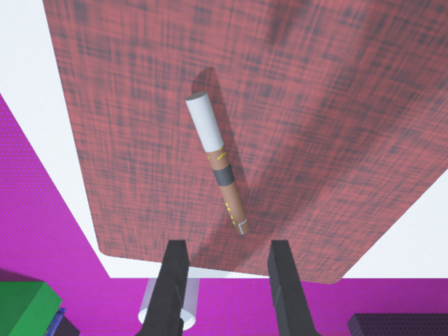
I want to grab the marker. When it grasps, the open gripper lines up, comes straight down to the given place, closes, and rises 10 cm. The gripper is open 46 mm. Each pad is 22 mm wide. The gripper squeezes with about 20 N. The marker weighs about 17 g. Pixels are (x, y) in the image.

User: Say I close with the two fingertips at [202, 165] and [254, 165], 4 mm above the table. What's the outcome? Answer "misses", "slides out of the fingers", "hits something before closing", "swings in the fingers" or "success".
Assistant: success
